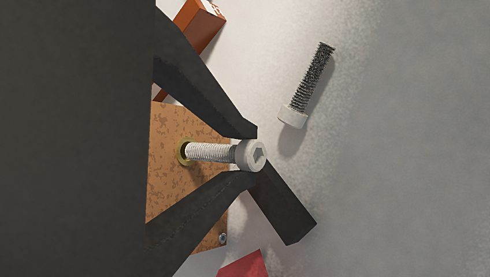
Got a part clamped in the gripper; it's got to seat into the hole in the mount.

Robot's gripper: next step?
It's lined up and straight, so guide it straight in.
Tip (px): [191, 151]
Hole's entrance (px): [187, 151]
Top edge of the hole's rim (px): [188, 141]
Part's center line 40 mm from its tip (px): [247, 155]
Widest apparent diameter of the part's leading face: 17 px
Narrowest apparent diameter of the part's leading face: 13 px
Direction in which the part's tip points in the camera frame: [-0.78, -0.03, 0.62]
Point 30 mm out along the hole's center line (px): [227, 152]
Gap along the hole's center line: 3.3 mm
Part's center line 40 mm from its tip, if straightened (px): [246, 152]
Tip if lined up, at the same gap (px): [191, 151]
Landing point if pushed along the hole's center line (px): [187, 151]
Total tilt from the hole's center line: 2°
